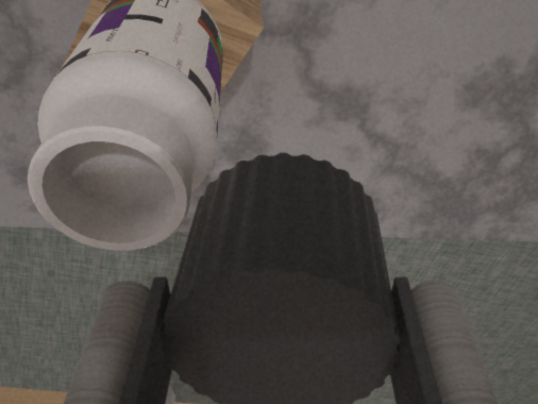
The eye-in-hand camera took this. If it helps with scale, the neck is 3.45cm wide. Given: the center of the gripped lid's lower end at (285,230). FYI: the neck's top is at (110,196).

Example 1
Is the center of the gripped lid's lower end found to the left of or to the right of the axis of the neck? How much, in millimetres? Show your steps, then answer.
Leading end at (285,230), neck at (110,196)
Gap along the axis ≈ 8.4 mm
Pushed straight on, it lands at (283,206)
Its miss has a component of 172.4 px to the right
Scale that way ≈ 4.5 px/mm
Offset = 172.4 / 4.5 = 38.3 mm
Answer: Right, 38.3 mm
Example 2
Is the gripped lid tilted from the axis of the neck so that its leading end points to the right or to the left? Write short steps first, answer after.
Leading end at (285,230)
30 mm back along its center line: (279,348)
If it were straight, that would be at (299,350)
The difference has a component of 19.7 px to the left
At about 5.84 px/mm, that's 19.7 / 5.84 = 3.4 mm
Its rear end leans asin(3.4 / 30) = 7° that way, so its leading end points to the right
Answer: Right
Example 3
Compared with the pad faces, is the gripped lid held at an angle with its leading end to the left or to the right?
Right
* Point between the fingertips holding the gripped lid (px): (280,305)
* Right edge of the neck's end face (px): (186,204)
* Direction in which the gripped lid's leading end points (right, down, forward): [0.04, -0.60, 0.80]
